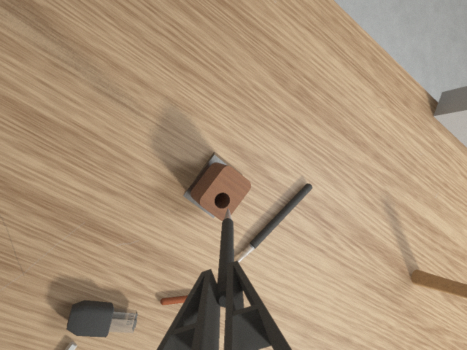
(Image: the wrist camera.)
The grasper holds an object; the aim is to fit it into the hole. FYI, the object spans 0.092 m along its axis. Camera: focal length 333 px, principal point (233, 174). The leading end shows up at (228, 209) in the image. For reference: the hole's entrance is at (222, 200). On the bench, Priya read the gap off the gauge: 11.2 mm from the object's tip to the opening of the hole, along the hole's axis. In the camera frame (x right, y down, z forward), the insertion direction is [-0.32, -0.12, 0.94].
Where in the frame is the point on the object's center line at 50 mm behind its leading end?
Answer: (227, 245)
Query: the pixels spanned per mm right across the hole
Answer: 1.5
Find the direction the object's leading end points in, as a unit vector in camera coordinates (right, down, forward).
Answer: [-0.01, -0.22, 0.98]
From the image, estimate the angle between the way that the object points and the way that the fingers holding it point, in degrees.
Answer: 0 degrees
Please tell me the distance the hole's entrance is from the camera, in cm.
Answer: 20.8 cm
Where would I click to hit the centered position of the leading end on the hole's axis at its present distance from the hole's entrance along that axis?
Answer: (227, 204)
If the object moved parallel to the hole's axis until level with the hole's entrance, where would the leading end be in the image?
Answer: (222, 205)
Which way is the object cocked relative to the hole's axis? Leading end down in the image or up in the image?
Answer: Up
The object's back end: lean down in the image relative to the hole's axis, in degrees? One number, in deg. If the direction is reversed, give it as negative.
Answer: 6
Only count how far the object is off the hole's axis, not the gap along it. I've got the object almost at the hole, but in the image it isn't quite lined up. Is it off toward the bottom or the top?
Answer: bottom
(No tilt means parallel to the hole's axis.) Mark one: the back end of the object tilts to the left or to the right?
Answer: left
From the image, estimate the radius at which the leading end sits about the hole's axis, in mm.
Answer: 3.0 mm
